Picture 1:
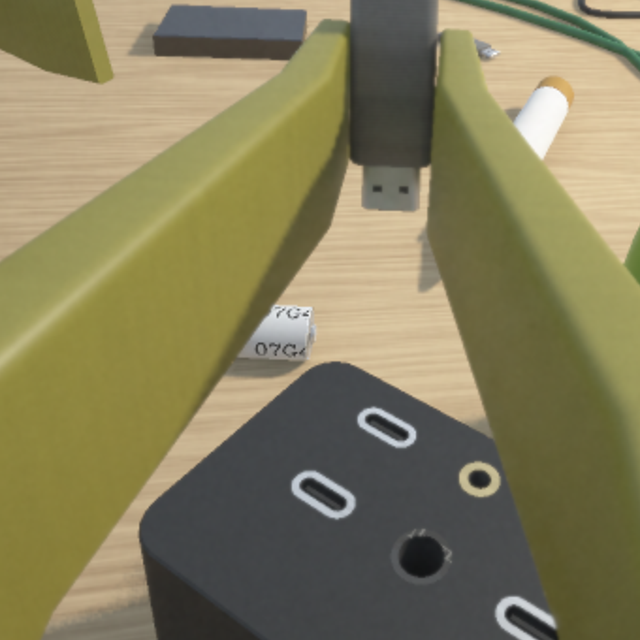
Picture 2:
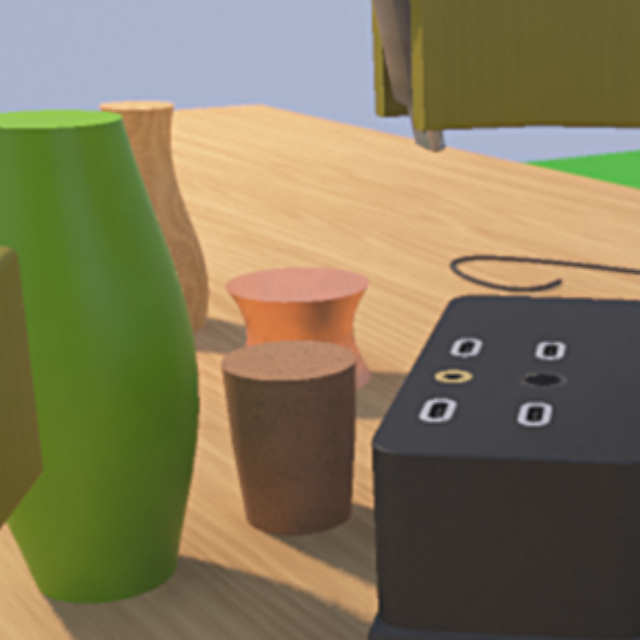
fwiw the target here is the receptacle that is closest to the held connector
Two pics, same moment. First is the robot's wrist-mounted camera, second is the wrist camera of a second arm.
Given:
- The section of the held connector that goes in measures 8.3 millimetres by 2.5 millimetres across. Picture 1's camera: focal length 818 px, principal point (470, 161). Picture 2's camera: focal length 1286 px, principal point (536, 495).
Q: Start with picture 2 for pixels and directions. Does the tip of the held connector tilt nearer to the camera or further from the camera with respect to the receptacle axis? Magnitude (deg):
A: further, 7 deg
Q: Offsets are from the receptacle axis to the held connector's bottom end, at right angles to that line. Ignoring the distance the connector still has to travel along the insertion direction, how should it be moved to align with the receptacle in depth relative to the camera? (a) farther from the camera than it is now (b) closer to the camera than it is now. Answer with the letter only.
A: a
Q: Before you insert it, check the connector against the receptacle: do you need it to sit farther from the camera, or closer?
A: Farther
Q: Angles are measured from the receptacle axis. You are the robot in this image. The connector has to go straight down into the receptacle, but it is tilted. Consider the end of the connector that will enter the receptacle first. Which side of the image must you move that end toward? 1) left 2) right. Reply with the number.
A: 1
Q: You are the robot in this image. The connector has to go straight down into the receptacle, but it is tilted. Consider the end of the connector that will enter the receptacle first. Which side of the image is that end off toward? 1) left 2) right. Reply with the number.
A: 2
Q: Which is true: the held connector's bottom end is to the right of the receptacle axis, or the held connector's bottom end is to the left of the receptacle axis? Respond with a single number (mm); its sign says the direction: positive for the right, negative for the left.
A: -0.4
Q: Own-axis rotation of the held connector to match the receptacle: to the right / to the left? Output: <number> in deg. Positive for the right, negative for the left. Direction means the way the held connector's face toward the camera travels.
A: -31
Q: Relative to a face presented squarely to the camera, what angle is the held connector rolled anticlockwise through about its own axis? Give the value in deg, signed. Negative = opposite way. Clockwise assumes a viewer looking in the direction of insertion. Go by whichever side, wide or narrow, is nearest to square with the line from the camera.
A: 20
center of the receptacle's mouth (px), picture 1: (386, 427)
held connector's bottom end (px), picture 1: (390, 208)
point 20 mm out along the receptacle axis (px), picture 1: (391, 336)
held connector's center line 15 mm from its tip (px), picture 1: (392, 106)
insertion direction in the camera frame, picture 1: [-0.08, 0.87, 0.49]
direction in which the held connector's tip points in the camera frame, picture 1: [-0.05, 0.96, 0.29]
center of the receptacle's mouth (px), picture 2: (438, 410)
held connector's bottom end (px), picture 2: (430, 147)
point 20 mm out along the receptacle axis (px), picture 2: (435, 293)
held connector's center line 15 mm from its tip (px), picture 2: (410, 46)
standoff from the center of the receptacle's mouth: 43.2 mm
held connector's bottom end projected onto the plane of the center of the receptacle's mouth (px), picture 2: (435, 412)
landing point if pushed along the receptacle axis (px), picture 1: (381, 423)
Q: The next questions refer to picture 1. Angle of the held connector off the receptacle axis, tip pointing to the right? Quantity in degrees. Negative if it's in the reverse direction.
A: 1
